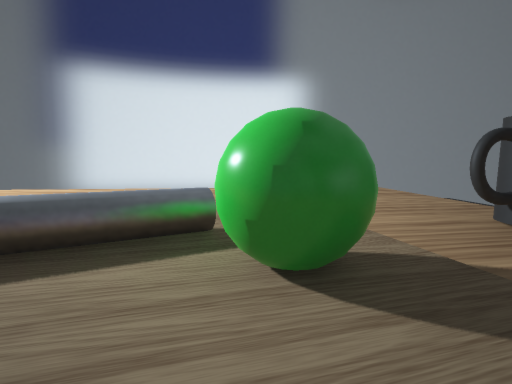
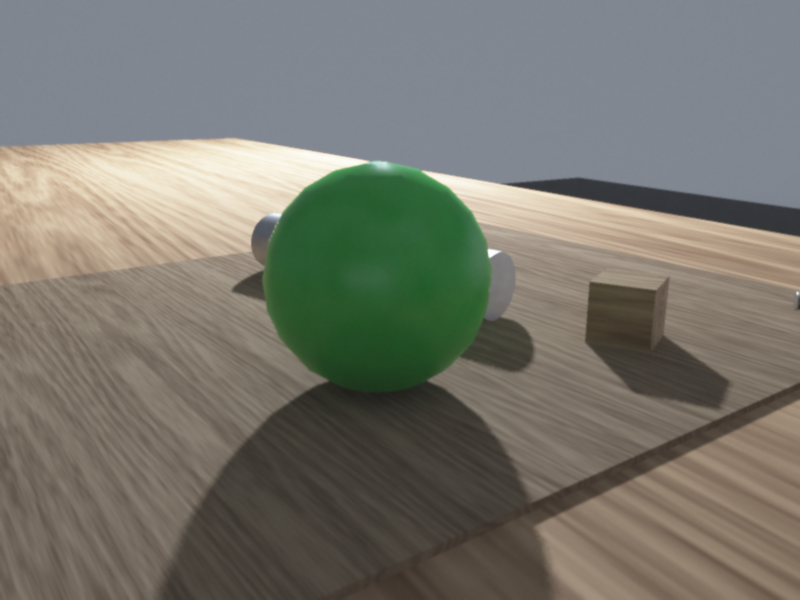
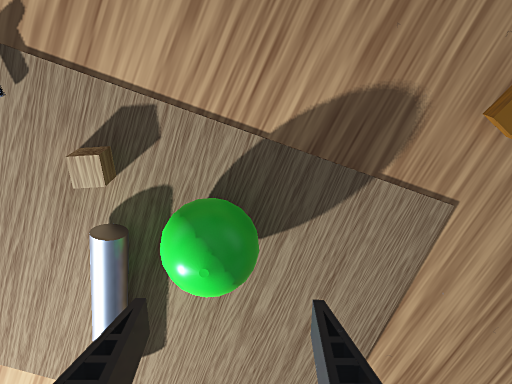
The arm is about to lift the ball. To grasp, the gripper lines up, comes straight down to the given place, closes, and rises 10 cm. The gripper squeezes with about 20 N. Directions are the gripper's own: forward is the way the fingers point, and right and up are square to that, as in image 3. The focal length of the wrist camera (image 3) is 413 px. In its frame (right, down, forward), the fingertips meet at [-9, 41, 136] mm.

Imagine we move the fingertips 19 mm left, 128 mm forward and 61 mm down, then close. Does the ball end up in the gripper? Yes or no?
No
